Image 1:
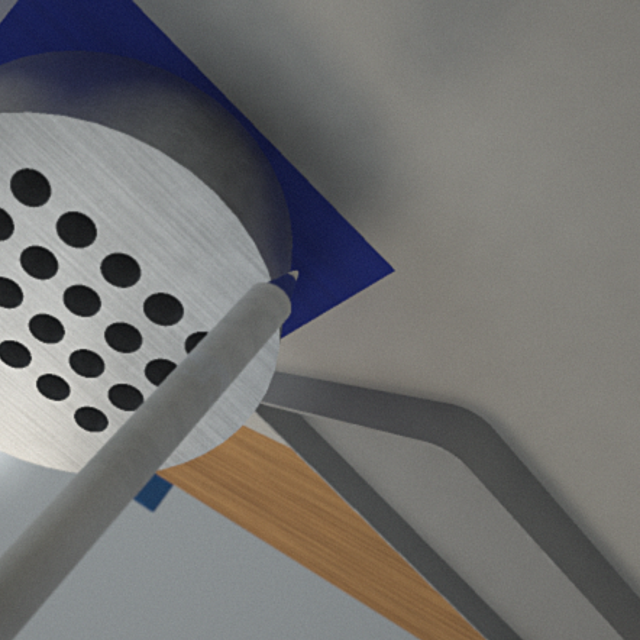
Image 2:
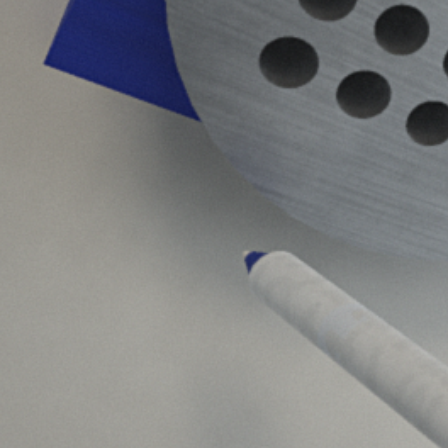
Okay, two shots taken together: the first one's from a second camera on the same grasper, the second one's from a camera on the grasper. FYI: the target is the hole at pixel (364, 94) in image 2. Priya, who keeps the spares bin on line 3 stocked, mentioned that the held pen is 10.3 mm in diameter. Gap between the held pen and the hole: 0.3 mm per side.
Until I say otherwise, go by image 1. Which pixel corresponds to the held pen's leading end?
(296, 272)

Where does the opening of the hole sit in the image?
(163, 309)

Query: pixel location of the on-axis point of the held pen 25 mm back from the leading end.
(242, 332)

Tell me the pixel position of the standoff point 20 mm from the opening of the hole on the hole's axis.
(147, 357)

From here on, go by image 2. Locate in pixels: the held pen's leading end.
(245, 253)

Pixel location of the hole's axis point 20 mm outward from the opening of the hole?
(383, 138)

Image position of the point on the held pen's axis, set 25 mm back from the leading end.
(305, 299)

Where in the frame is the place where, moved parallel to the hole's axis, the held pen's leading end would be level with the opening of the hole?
(241, 229)

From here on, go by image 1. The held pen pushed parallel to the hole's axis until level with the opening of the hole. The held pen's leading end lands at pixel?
(298, 251)

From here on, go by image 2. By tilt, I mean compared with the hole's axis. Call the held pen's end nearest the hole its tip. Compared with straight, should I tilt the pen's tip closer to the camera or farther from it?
Closer to the camera.

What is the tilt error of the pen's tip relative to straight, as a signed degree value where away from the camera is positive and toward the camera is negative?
+5°

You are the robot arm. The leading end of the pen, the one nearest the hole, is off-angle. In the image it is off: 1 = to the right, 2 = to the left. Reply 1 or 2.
2

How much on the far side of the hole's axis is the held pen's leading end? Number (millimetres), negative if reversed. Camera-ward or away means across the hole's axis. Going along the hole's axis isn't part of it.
24.5

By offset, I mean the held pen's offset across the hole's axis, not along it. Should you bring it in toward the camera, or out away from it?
In toward the camera

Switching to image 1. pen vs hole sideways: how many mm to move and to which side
28.8 mm, left

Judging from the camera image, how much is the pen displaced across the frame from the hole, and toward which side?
28.8 mm toward the right

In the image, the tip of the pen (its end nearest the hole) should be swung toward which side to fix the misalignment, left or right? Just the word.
left

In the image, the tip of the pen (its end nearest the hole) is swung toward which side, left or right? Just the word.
right
